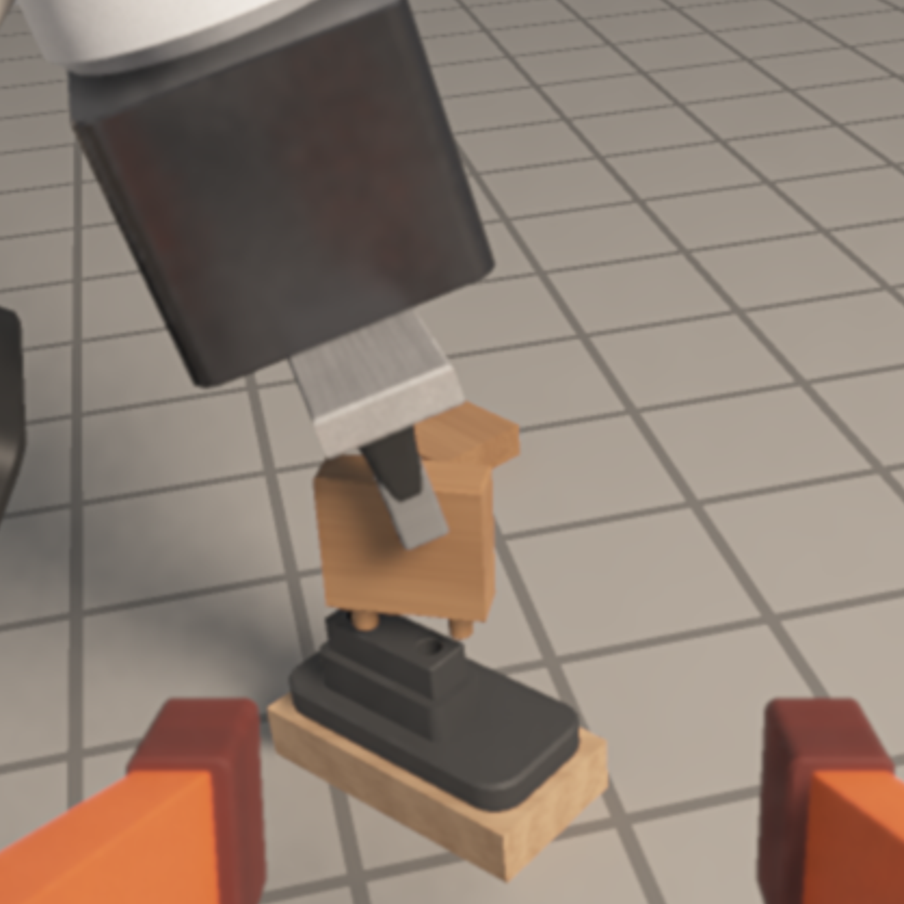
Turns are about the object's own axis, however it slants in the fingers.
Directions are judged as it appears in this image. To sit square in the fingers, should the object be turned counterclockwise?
yes

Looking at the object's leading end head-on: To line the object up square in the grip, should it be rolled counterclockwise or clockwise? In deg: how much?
clockwise, 26 degrees

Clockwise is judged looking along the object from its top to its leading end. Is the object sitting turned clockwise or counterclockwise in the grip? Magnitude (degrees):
clockwise, 26 degrees

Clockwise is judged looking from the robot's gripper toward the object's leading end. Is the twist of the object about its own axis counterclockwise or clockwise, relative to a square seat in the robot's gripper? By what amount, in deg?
clockwise, 26 degrees
